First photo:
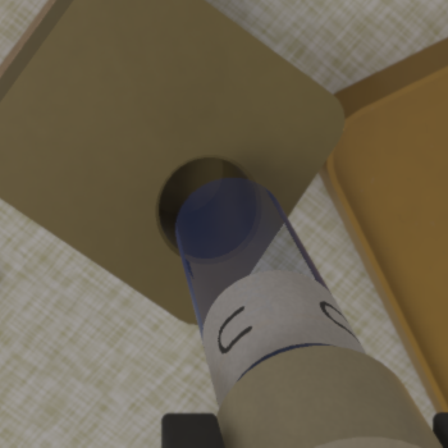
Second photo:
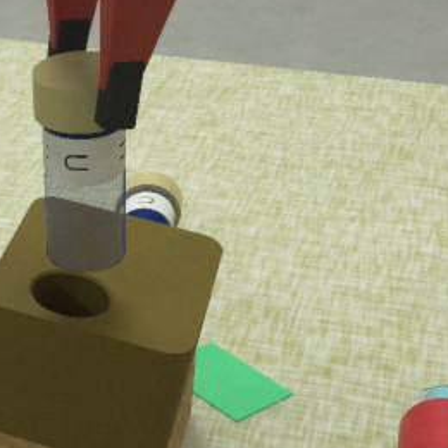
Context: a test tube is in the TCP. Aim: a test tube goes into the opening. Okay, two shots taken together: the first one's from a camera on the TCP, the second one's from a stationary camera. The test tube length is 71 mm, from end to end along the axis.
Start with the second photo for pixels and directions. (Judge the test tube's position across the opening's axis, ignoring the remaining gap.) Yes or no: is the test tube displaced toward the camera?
No

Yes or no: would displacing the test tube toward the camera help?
Yes

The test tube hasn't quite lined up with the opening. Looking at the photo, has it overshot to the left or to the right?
It has overshot to the right.

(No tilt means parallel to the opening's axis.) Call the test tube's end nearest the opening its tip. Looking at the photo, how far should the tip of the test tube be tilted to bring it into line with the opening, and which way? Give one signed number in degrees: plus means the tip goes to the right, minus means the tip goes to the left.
-11°

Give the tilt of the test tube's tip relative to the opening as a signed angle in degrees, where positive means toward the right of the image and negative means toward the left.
+11°
